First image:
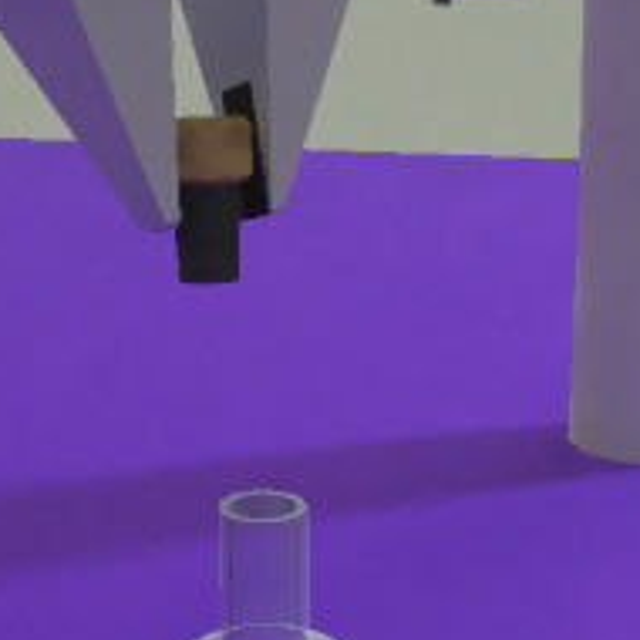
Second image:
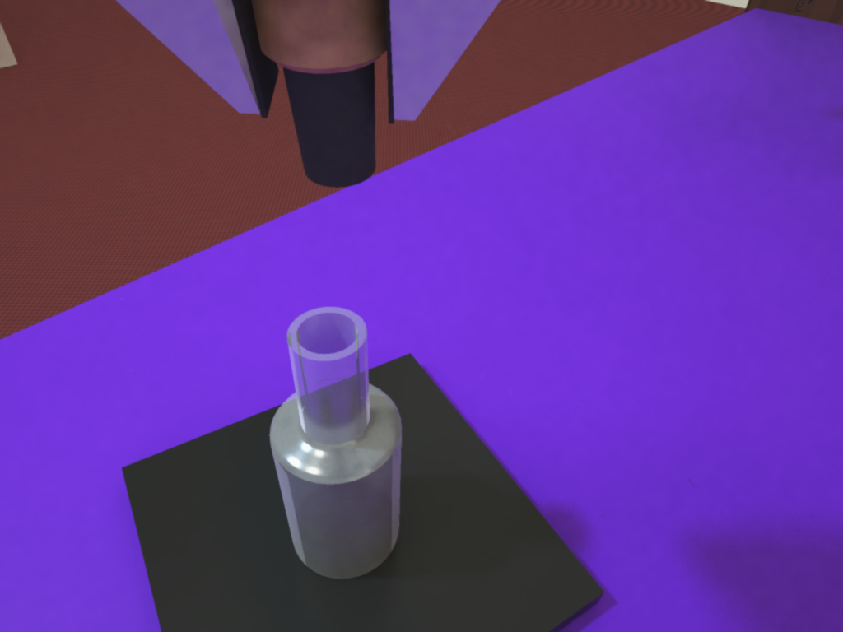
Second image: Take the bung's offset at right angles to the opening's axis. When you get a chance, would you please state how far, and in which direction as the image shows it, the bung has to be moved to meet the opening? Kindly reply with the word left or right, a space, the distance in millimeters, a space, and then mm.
left 4.4 mm
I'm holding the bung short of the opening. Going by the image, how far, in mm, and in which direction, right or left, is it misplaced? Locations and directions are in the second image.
4.4 mm, right
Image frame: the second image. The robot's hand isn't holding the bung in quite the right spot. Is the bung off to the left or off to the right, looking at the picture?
It's off to the right.
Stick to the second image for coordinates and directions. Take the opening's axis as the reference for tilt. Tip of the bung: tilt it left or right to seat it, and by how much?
Left by 2.5°
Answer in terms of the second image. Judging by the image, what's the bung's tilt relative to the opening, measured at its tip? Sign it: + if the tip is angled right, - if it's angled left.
2.5°
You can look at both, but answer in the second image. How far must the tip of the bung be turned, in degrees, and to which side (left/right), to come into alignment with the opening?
2.5 degrees, left
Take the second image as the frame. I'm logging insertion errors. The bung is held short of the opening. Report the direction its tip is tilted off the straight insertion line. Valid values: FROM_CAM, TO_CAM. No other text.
FROM_CAM
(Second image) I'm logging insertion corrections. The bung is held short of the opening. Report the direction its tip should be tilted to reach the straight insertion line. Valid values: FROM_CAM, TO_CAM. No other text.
TO_CAM
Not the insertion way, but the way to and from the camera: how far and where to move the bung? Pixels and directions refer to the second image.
8.4 mm farther from the camera
